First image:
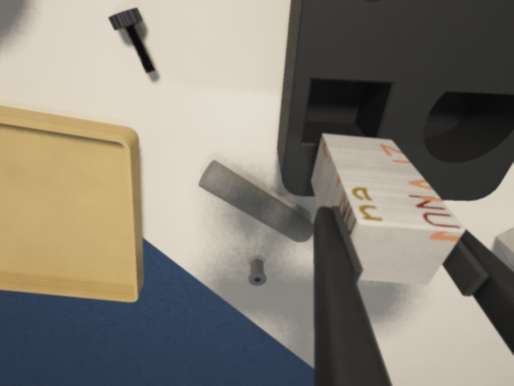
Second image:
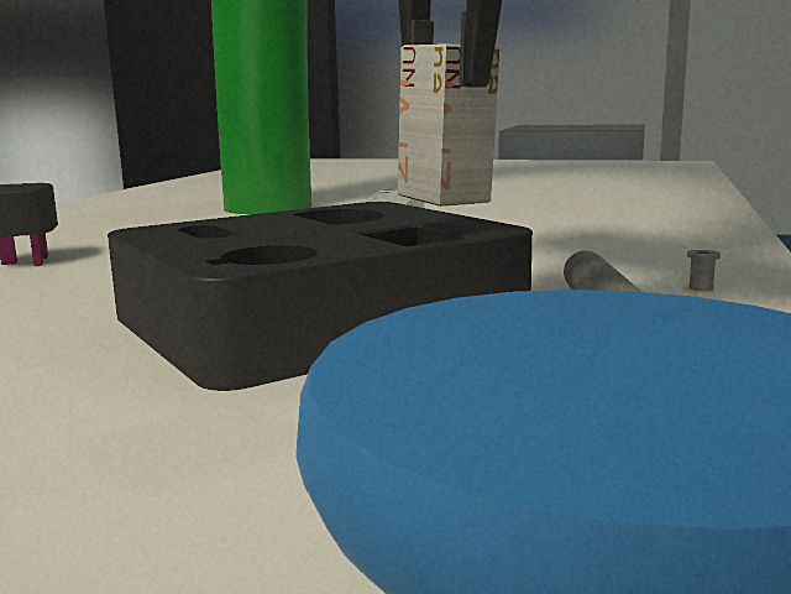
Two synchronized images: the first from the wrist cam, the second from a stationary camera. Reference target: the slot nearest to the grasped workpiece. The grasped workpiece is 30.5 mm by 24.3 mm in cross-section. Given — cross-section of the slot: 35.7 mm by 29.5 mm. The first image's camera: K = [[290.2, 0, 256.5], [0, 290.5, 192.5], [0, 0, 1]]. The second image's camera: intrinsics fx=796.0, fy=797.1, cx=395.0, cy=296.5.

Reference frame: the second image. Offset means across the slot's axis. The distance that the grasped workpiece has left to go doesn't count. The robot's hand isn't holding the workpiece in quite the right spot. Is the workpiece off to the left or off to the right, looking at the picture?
It's off to the right.
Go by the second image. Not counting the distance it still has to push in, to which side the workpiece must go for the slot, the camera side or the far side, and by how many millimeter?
To the camera side, 12 mm.
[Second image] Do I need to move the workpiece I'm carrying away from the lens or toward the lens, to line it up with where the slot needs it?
I need to move it toward the lens.
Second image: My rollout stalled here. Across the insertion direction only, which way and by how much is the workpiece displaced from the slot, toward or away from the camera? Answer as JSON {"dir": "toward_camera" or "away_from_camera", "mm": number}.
{"dir": "away_from_camera", "mm": 12}
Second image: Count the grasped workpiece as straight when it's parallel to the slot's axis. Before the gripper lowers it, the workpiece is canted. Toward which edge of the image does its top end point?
Right
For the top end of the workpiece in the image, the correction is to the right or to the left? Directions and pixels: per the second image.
left
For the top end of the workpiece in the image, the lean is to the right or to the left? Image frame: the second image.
right
